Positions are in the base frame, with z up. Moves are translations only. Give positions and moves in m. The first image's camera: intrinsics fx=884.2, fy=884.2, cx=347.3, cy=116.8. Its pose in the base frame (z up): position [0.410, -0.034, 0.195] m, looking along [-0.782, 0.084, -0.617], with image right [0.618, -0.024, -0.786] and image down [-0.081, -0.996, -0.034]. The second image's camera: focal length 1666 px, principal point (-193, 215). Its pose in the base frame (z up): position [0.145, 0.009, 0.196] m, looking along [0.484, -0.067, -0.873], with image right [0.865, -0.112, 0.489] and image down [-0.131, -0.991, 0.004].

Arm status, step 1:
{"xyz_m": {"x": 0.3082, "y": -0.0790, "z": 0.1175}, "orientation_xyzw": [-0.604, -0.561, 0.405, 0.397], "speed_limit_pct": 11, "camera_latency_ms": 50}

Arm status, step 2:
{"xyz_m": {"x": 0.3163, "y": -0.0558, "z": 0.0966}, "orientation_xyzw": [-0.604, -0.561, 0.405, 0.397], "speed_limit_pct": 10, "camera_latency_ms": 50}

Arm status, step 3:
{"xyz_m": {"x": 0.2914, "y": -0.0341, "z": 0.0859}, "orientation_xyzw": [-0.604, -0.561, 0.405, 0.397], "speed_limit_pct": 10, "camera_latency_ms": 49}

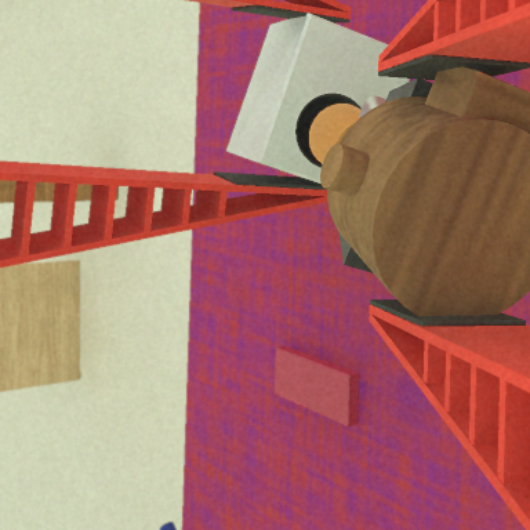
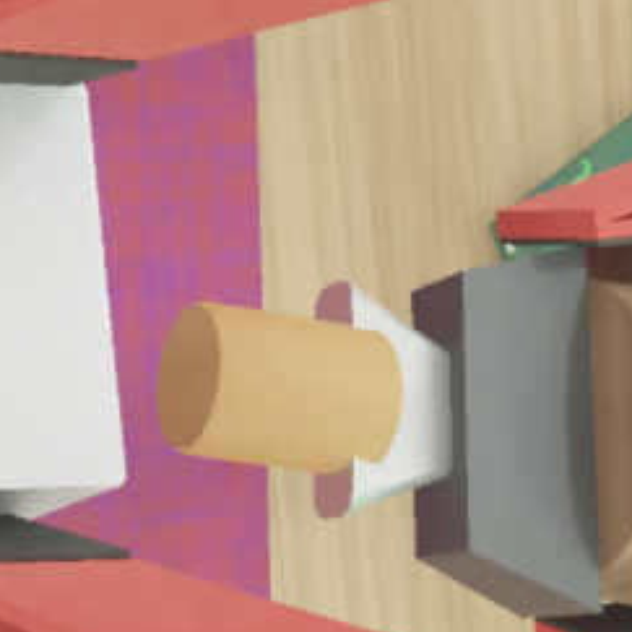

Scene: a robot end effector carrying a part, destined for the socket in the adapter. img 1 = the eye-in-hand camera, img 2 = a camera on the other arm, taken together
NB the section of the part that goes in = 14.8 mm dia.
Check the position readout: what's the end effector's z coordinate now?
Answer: 0.0859
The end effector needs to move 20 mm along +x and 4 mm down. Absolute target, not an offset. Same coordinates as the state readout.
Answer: {"x": 0.3114, "y": -0.0341, "z": 0.0819}
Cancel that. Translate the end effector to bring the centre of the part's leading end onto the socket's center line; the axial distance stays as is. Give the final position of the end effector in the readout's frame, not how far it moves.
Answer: {"x": 0.2921, "y": -0.0337, "z": 0.0841}
